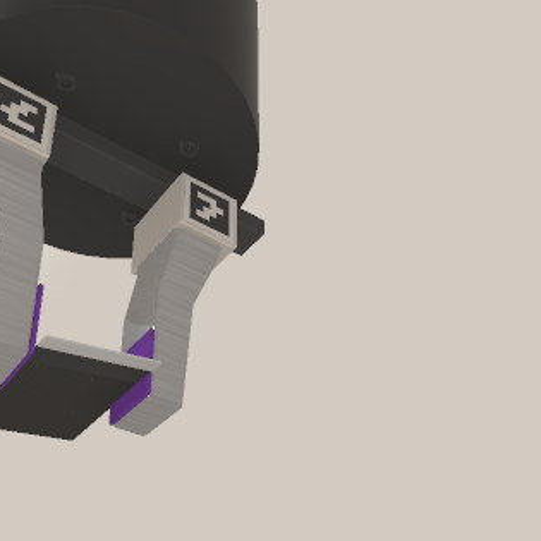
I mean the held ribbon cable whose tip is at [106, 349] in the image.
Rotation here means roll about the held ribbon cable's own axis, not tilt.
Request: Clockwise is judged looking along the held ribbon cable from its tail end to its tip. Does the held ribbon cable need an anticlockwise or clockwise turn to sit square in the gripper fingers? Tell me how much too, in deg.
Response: 9 deg anticlockwise
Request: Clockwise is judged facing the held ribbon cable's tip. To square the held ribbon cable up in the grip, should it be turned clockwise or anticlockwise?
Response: clockwise
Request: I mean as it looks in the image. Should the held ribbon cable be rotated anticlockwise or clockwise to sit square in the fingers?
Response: clockwise
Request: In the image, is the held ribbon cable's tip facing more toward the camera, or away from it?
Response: toward
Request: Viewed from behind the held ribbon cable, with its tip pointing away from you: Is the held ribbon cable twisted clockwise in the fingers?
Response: yes
